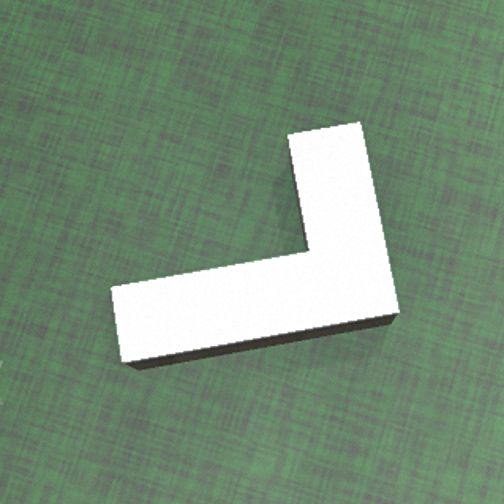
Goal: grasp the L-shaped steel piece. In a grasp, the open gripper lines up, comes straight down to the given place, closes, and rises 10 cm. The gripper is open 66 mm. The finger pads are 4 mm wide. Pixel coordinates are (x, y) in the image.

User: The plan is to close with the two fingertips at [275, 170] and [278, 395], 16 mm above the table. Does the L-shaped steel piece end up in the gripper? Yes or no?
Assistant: Yes
